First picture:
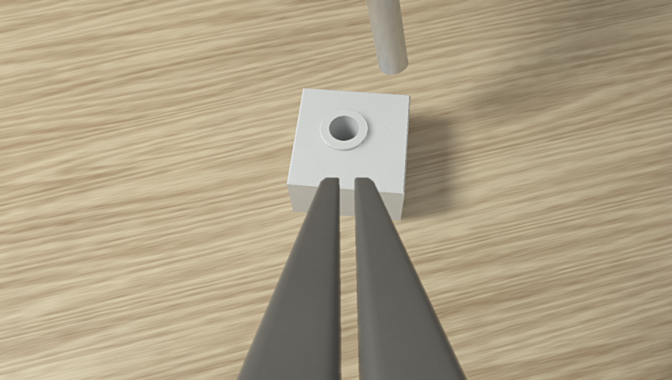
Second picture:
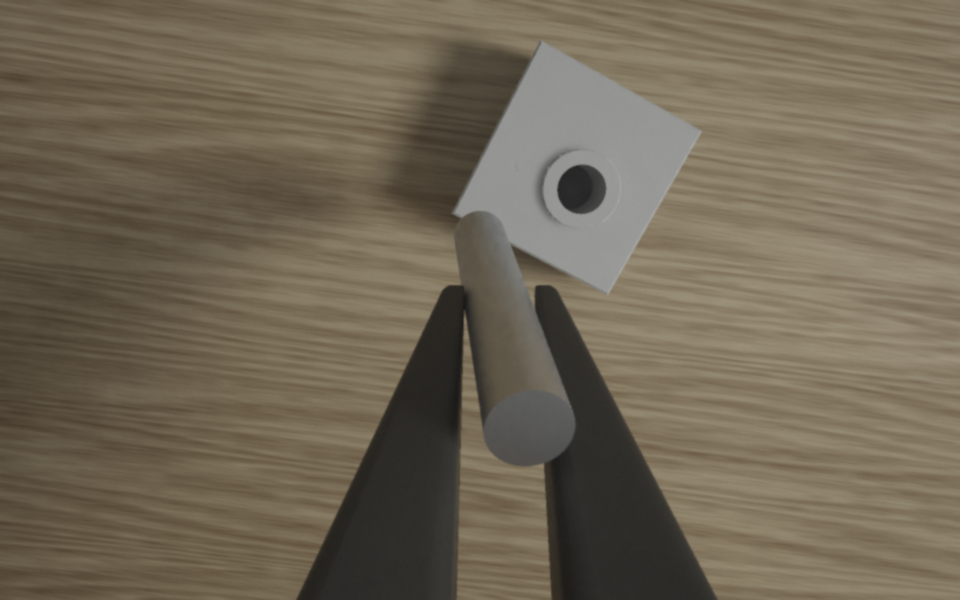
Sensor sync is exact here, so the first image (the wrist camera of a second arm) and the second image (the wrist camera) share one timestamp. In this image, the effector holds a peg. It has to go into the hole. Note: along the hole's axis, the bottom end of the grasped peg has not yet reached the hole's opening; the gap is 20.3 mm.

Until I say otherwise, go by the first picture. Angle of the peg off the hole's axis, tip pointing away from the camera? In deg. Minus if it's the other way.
-10

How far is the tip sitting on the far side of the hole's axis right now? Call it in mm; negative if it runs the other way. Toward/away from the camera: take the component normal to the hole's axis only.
23.7

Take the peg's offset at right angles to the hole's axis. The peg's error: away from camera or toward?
Away from the camera.

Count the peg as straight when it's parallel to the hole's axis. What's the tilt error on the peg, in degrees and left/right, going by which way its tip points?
11° right
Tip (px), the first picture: [393, 64]
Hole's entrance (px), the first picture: [344, 128]
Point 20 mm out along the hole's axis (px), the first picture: [343, 104]
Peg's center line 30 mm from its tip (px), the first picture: [384, 11]
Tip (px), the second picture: [479, 235]
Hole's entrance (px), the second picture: [581, 189]
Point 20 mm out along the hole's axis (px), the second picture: [592, 191]
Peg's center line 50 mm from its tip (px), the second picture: [500, 315]
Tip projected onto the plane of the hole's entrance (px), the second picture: [480, 228]
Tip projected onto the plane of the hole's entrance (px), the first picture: [391, 90]

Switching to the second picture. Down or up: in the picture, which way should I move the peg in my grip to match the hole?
up

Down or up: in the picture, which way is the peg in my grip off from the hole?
down

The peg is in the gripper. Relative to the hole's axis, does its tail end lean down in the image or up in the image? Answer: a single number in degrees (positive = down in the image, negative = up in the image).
14

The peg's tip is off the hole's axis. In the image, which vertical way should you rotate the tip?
Down
